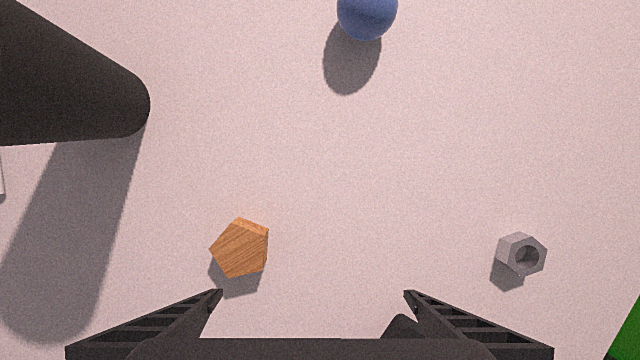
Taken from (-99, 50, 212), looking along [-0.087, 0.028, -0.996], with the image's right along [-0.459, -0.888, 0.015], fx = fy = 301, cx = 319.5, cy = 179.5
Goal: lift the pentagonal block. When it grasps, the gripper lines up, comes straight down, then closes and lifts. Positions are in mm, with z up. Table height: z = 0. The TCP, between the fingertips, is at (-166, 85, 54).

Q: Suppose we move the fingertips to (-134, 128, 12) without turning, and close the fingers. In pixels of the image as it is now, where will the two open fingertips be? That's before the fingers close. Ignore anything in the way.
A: (162, 250) and (307, 251)

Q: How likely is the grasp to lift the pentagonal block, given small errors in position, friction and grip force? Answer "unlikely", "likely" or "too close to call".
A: likely
